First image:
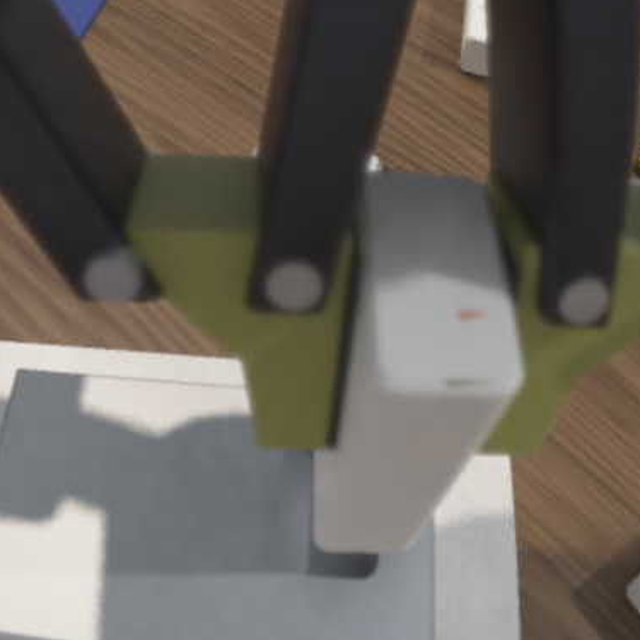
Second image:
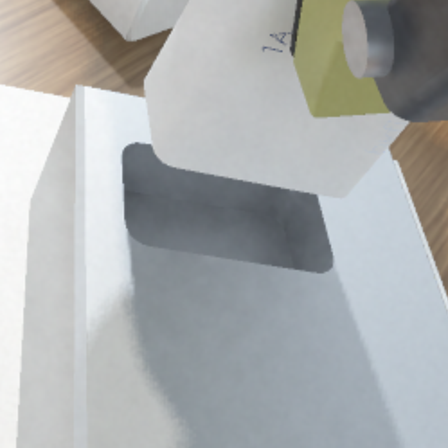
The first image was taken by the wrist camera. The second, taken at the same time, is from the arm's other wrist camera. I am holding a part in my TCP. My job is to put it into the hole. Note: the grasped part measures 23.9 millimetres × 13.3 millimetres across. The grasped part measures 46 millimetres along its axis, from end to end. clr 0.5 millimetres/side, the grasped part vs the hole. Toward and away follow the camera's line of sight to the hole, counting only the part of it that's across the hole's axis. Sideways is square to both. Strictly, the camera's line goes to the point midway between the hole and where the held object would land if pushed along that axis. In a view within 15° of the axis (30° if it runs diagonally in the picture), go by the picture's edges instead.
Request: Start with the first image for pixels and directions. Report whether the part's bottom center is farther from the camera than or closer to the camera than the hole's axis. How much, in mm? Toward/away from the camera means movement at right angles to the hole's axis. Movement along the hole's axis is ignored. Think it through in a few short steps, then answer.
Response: The first image: bottom at (361, 469), hole at (330, 495)
The second image: bottom at (242, 139), hole at (226, 205)
Let g be the gap along the axis, d the offset away from the first image's camera, and s the offset to the right in the first image
s ≈ 3.0 mm
In the first image it looks 4.5 mm out along the axis: 0.43 g + 0.9 d - 0.03 s = 4.5
In the second image it looks 7.1 mm out along the axis: 0.7 g - 0.21 d + 0.68 s = 7.1
Solving: g = 7.7 mm, d = 1.4 mm
So: farther, 1.4 mm
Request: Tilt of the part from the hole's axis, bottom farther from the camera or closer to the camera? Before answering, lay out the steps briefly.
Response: Bottom at (361, 469)
30 mm back along its center line: (404, 357)
If it were straight, that would be at (403, 340)
The difference has a component of 15.5 px closer to the camera
At about 7.72 px/mm, that's 15.5 / 7.72 = 2.0 mm
Its top leans asin(2.0 / 30) = 4° that way, so its bottom points farther from the camera
So: farther
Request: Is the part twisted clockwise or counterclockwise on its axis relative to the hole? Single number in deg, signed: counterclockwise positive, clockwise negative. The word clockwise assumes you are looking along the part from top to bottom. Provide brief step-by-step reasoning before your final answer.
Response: Across its bottom, its midline runs from (319, 468) to (403, 470)
Matched to the hole, that would run from (319, 466) to (403, 472)
So it's rolled about 3° counterclockwise
So: 3
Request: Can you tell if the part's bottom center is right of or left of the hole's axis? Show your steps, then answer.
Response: Bottom at (361, 469), hole at (330, 495)
Gap along the axis ≈ 7.7 mm
Pushed straight in, it lands at (353, 493)
Its miss has a component of 20.7 px right
Scale that way ≈ 6.9 px/mm
Offset = 20.7 / 6.9 = 3.0 mm
So: right
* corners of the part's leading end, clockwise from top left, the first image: (318, 395), (399, 397), (406, 549), (318, 547)
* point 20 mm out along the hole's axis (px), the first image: (350, 427)
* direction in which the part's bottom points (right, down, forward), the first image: [0.06, 0.50, 0.87]
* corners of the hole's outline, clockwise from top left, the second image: (120, 138), (311, 174), (338, 276), (125, 242)
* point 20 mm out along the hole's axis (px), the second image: (298, 86)
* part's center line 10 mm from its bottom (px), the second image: (284, 79)
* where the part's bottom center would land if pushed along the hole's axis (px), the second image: (218, 181)
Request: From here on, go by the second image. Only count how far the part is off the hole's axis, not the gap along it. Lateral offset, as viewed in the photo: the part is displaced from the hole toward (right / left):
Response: Left
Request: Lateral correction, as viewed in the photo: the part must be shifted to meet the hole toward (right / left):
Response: Right
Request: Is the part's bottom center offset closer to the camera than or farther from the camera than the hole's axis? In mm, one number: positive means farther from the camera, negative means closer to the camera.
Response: 2.5
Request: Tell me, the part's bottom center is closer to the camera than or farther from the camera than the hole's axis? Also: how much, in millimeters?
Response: farther, 2.5 mm
